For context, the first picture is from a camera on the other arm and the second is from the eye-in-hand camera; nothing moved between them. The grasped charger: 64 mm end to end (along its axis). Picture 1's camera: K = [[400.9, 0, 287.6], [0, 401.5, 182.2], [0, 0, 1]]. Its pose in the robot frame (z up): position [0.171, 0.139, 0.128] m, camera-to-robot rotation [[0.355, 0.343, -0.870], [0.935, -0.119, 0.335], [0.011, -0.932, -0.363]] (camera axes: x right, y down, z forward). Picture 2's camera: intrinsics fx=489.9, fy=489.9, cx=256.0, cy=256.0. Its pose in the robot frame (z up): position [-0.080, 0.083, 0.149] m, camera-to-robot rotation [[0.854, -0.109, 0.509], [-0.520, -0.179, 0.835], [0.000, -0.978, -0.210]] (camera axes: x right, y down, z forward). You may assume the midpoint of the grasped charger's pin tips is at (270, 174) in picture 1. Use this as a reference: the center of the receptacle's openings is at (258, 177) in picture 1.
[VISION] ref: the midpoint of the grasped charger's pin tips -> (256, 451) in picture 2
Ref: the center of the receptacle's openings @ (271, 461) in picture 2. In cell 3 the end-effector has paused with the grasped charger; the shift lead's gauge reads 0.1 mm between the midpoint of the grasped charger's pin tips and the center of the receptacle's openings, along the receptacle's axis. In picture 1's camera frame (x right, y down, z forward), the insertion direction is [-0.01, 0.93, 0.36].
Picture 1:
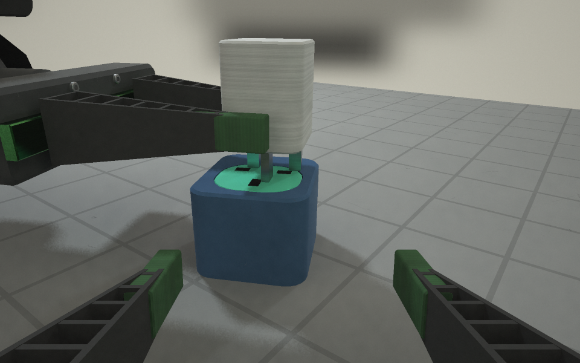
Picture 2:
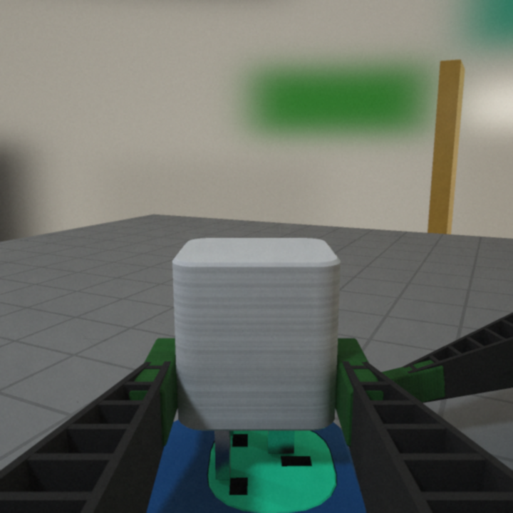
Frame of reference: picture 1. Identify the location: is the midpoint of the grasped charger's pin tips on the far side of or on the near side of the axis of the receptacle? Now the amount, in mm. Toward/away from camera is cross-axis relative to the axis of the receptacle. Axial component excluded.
far side, 3 mm
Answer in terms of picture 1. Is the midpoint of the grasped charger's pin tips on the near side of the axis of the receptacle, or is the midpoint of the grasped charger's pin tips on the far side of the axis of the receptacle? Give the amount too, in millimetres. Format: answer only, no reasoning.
far side, 3 mm
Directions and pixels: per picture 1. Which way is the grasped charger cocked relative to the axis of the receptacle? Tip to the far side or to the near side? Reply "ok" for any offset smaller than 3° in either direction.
ok
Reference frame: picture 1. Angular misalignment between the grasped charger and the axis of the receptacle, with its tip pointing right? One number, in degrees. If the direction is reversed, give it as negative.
0
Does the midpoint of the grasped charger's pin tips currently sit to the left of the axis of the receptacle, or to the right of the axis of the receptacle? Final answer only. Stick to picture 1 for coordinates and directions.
right
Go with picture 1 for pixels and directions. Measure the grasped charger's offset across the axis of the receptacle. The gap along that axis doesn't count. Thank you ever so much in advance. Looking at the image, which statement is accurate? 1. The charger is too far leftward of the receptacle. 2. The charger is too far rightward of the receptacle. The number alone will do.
2
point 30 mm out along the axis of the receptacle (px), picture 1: (257, 116)
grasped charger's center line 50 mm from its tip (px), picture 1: (270, 71)
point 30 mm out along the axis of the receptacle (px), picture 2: (271, 368)
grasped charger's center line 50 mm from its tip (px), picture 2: (256, 295)
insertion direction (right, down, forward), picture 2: [0.00, 0.98, 0.21]
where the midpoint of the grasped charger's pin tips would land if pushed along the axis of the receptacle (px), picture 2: (256, 451)
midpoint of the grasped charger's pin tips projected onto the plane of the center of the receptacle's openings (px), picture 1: (270, 174)
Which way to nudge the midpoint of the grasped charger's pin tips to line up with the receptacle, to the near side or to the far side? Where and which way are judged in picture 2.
near side
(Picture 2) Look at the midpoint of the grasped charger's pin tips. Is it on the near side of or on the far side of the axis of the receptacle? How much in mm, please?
far side, 5 mm
